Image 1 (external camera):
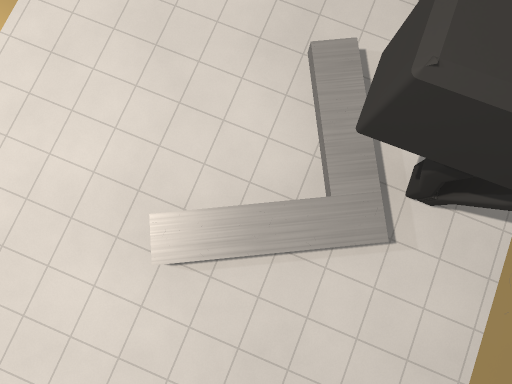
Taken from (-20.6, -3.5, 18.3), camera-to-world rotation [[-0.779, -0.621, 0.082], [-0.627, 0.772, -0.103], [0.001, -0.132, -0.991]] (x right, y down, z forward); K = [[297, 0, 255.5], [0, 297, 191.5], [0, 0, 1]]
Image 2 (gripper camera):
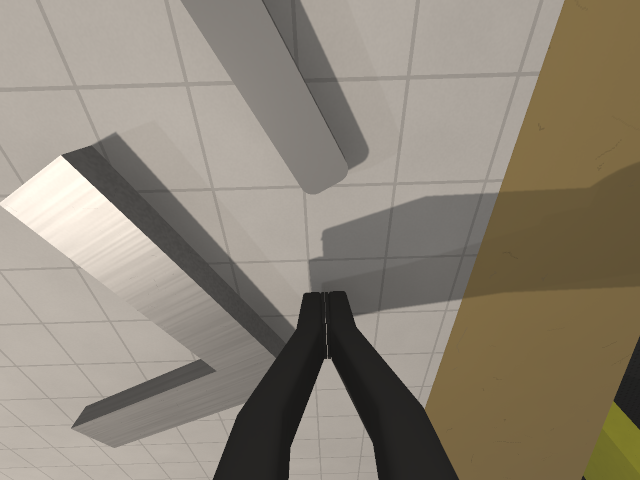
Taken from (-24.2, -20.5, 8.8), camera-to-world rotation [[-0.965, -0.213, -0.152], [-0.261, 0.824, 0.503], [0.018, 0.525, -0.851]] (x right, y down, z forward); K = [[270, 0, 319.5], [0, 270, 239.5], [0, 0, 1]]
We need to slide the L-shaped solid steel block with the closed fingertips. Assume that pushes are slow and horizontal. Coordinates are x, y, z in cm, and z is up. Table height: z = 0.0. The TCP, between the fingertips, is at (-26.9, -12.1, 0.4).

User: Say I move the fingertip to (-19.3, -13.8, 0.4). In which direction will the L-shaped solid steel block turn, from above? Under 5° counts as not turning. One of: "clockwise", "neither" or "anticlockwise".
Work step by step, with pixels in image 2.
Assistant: The push goes from (325, 310) to (136, 241).
In image 2, it goes mostly left.
The center of mass is at (177, 356).
The push's line passes above the center of mass.
Pushing left, above the center of mass, turns it counterclockwise.
Answer: anticlockwise
